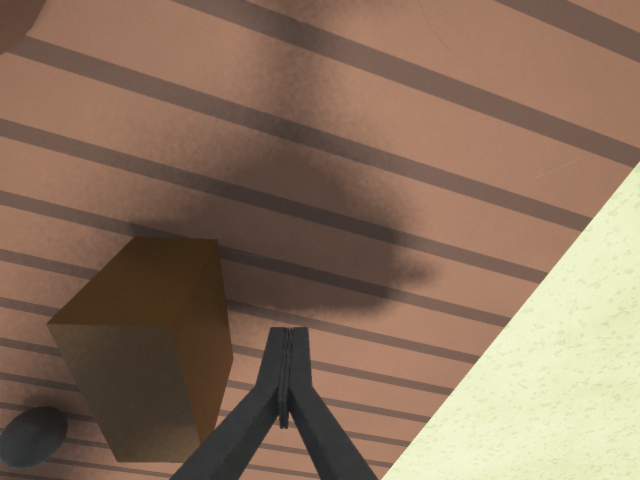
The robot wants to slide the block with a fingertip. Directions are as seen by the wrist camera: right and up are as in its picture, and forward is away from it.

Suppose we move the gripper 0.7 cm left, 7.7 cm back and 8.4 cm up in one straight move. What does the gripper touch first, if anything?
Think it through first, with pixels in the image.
Path of the gripper's tip: (289, 340) to (214, 32)
Height above the table: 2.3 cm to 4.8 cm
Nothing is in the way.
Answer: Nothing

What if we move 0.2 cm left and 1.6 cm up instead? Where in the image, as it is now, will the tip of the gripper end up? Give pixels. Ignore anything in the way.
(285, 303)

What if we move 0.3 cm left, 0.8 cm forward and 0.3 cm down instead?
(285, 341)
